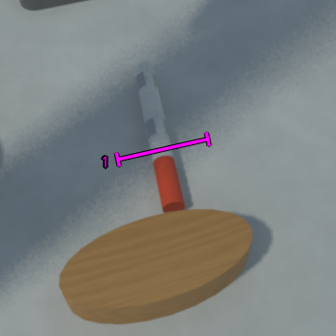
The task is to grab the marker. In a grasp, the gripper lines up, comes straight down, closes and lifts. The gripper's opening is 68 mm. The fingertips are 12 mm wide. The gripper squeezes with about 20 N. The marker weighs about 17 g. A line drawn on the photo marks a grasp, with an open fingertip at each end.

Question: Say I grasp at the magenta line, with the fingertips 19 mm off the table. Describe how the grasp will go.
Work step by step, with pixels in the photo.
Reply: Open fingertips: (117, 159) and (207, 139)
Way in: clear.
Between the pads: nothing. They close 3 mm short of it.
Answer: The fingers miss it, and close on air.
